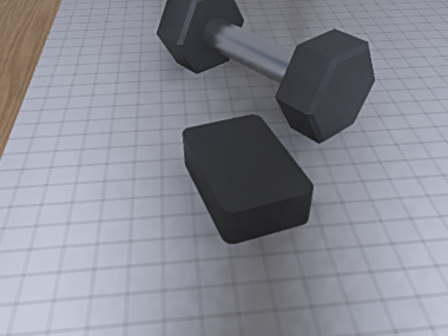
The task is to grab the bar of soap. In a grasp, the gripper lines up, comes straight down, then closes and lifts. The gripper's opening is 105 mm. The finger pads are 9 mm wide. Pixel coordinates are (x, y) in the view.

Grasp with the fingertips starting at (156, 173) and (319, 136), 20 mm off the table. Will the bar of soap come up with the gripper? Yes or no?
Yes
